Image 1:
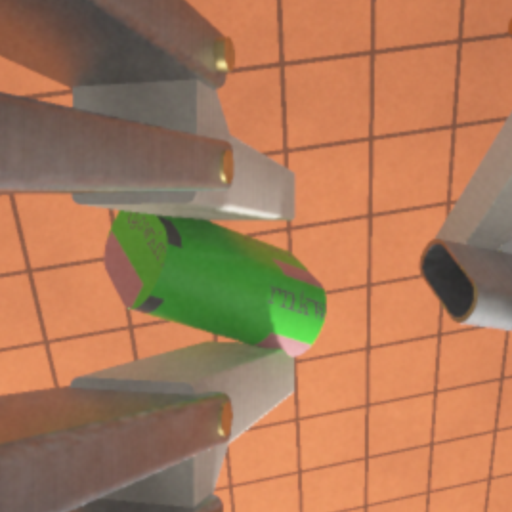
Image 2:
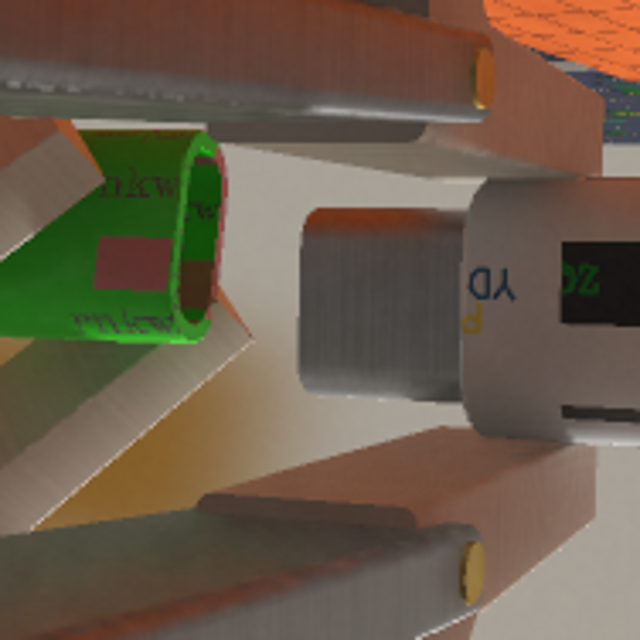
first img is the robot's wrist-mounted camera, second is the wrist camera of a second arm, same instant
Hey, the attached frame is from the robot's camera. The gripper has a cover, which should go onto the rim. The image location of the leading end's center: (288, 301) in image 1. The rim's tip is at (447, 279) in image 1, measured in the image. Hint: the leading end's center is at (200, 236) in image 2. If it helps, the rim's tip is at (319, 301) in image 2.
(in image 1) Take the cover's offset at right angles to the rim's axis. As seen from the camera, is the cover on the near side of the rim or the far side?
far

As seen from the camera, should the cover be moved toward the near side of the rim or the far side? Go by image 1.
near

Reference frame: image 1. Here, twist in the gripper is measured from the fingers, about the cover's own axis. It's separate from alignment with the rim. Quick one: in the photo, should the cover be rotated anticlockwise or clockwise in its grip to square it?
It should be rotated anticlockwise in its grip.

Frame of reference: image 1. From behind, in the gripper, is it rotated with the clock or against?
with

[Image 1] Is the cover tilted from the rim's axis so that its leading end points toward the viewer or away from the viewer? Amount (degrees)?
6 deg away

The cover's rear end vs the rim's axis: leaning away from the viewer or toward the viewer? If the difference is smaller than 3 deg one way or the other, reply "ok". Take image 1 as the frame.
Toward

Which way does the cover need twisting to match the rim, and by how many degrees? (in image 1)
Clockwise, 12°

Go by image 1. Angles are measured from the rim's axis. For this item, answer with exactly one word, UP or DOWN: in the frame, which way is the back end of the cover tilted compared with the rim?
UP

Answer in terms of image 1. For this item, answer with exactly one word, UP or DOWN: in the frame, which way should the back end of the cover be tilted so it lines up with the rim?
DOWN
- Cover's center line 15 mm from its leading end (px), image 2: (88, 234)
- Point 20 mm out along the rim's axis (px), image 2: (163, 296)
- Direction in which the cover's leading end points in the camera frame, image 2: [0.98, 0.02, -0.17]
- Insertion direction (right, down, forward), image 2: [0.94, 0.01, -0.35]
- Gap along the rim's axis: 25.5 mm
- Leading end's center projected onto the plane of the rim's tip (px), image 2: (385, 239)
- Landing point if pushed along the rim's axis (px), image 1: (394, 317)

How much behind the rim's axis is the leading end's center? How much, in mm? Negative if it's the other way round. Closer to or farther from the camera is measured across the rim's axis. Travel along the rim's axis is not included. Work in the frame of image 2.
15.7

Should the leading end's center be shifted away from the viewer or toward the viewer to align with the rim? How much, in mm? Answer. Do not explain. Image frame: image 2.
15.7 mm toward
